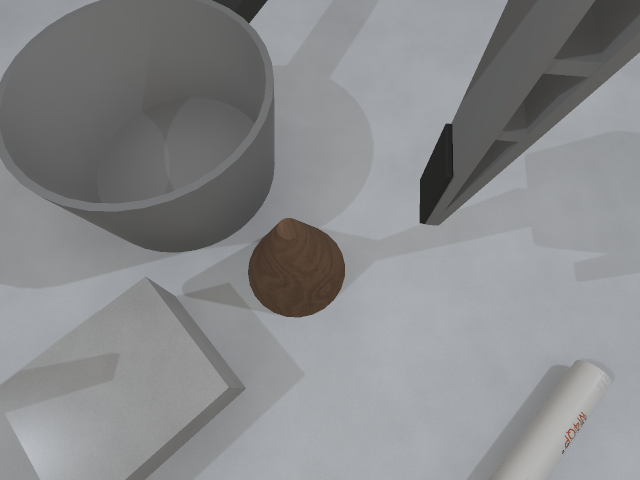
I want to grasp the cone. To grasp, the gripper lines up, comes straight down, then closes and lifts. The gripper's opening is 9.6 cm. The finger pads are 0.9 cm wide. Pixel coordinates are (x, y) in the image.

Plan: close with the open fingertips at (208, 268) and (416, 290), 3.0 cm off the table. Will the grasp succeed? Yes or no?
No
